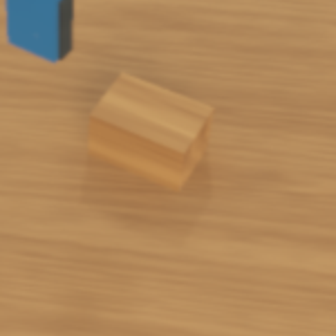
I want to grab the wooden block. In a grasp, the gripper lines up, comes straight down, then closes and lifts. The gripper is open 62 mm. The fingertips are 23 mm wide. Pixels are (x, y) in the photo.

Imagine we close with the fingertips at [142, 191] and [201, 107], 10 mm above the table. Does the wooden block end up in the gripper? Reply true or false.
true
